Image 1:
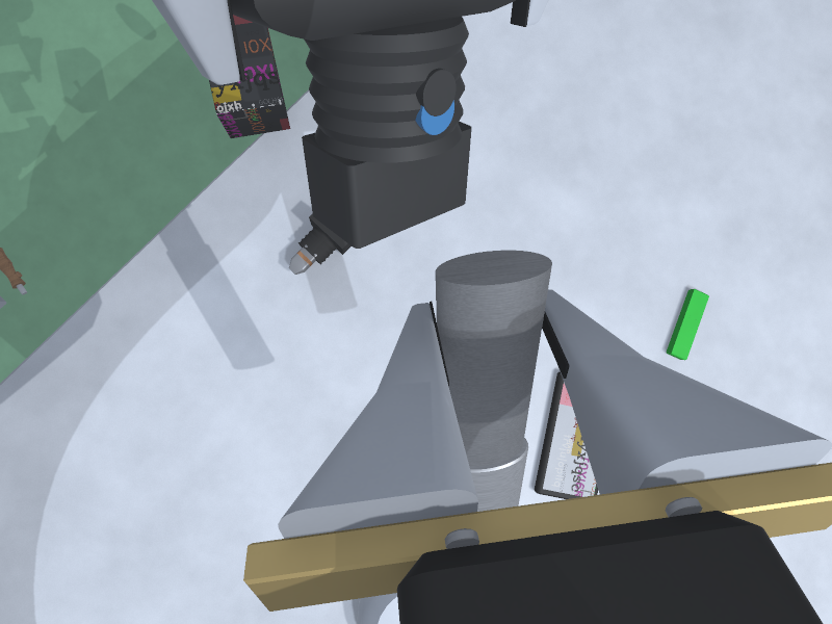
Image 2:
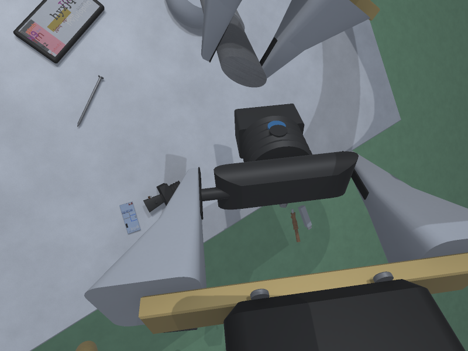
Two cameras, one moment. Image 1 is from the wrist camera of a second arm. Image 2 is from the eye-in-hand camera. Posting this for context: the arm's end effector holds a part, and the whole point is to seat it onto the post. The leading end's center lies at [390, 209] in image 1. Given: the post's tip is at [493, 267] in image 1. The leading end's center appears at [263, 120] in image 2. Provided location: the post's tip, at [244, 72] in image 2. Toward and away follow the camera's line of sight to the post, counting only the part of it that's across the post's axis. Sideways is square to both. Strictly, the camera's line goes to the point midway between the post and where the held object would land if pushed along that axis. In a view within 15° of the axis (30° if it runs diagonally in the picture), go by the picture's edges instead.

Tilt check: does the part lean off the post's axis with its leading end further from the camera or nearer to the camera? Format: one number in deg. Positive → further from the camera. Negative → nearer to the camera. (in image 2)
3

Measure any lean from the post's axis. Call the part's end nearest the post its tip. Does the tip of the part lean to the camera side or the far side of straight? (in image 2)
It leans to the far side, by 3°.

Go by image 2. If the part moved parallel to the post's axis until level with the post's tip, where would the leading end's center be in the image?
[260, 112]

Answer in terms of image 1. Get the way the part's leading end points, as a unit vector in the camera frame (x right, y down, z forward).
[-0.01, 0.76, 0.65]

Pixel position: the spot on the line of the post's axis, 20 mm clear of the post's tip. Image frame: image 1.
[499, 181]

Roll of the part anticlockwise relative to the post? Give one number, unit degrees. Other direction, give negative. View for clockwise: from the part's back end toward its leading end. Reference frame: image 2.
33

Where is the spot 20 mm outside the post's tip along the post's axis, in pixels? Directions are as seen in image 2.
[253, 94]

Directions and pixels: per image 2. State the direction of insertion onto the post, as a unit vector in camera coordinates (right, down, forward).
[-0.16, -0.73, 0.67]

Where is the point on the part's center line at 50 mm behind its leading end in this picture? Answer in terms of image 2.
[287, 190]

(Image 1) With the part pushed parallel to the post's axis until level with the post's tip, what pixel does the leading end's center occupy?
[393, 238]

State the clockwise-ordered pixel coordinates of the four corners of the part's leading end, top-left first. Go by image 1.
[310, 215], [418, 177], [467, 204], [356, 251]

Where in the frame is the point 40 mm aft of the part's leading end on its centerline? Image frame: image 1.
[385, 6]

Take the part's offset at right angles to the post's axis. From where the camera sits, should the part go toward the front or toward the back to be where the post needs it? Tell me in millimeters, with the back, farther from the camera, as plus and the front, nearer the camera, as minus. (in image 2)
-25.8 mm

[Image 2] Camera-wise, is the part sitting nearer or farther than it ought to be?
farther

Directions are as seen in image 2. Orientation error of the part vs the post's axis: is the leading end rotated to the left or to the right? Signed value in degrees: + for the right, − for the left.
1
